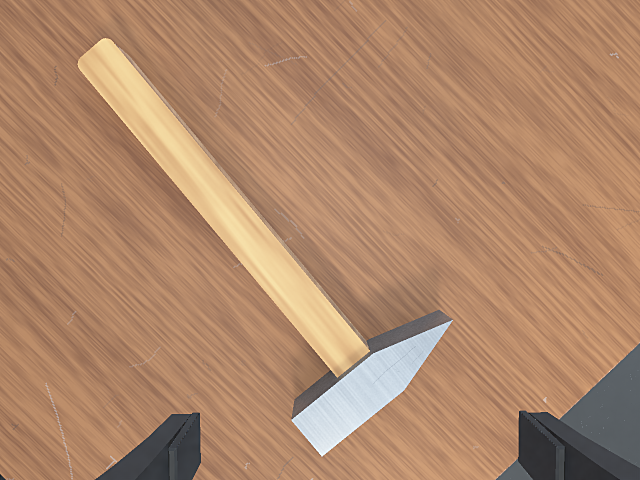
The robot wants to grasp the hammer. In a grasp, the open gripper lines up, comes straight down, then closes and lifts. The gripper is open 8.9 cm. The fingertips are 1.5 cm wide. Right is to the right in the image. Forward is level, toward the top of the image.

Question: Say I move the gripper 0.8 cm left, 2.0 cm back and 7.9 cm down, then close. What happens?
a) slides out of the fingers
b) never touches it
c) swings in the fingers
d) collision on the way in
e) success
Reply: e
